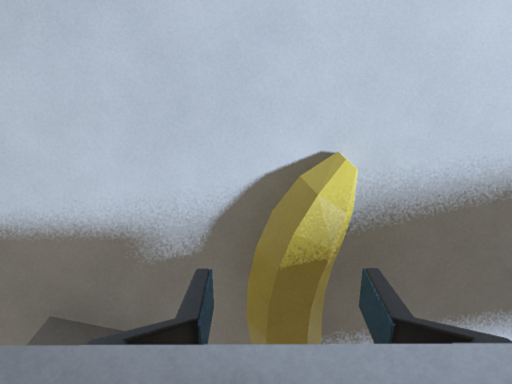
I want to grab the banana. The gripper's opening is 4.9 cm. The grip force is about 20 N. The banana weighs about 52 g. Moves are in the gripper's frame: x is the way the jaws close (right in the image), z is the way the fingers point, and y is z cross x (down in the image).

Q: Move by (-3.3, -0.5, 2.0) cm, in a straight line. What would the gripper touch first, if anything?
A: The banana

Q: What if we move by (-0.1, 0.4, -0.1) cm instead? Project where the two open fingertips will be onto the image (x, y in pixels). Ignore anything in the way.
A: (210, 299) and (357, 299)

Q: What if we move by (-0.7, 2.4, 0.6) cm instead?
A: (200, 334) and (332, 333)

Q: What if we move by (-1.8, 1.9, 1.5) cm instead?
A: (173, 306) and (299, 306)

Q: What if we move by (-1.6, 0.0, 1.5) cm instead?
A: (174, 265) and (306, 264)
